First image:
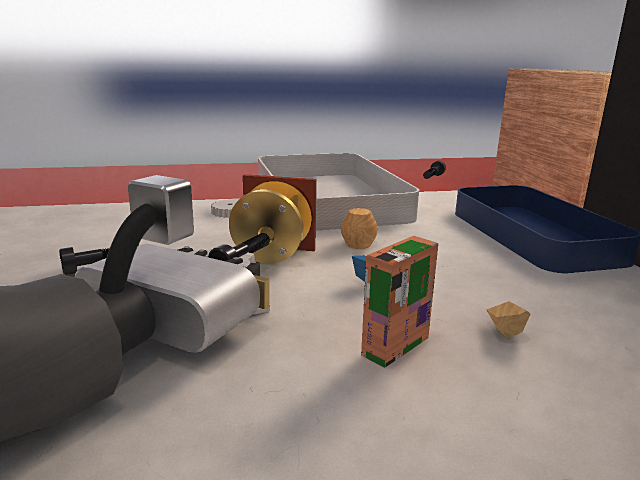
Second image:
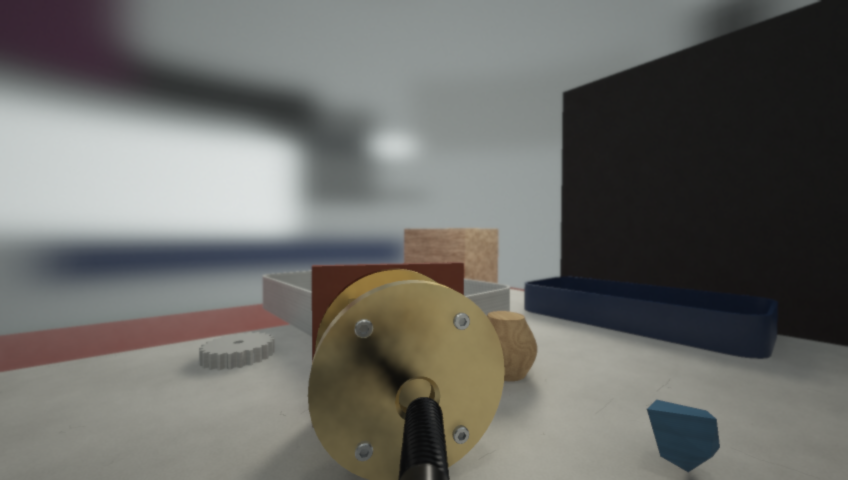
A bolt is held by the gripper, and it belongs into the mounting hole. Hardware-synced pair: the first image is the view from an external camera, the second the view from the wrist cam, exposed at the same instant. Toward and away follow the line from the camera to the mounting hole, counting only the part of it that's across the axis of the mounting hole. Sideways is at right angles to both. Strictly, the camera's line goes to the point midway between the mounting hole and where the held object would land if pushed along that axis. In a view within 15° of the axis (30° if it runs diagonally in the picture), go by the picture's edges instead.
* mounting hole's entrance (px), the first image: (266, 234)
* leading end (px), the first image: (264, 239)
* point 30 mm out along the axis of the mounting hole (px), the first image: (255, 247)
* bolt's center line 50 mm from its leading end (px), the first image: (229, 257)
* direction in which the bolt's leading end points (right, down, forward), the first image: [0.46, -0.28, 0.84]
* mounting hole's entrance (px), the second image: (418, 399)
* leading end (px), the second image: (423, 414)
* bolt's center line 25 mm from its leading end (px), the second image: (423, 470)
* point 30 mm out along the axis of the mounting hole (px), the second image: (447, 460)
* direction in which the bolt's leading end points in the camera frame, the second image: [0.00, 0.00, 1.00]
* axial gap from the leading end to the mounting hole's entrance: 6.4 mm
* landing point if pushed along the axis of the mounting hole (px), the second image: (419, 404)
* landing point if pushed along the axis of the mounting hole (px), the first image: (266, 236)
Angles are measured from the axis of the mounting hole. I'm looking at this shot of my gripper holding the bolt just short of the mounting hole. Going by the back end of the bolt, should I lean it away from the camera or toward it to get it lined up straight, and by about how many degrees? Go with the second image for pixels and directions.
Away from the camera, 8°
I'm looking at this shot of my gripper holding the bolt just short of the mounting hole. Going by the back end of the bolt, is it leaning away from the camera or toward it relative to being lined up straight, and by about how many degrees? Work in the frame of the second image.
Toward the camera, 8°
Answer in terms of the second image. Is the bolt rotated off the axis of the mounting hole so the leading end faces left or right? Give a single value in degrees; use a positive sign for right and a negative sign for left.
13
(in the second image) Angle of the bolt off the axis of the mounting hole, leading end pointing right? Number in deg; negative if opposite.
13
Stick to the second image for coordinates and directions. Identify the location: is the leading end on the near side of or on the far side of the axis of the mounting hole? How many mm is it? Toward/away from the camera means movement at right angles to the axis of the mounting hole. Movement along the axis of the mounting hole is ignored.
far side, 1.6 mm
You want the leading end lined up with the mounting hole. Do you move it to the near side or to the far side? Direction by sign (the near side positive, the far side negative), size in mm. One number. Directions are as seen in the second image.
1.6
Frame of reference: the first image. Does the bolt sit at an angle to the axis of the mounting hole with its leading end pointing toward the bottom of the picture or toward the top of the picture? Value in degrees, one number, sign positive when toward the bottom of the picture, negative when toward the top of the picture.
2
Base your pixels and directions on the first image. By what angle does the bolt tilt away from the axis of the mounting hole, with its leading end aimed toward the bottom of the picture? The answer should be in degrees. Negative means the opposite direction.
2
